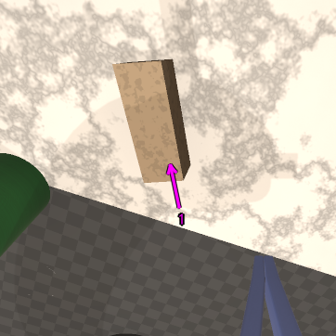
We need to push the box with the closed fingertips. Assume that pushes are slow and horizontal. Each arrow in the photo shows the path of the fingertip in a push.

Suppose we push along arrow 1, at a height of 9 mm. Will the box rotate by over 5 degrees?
No.
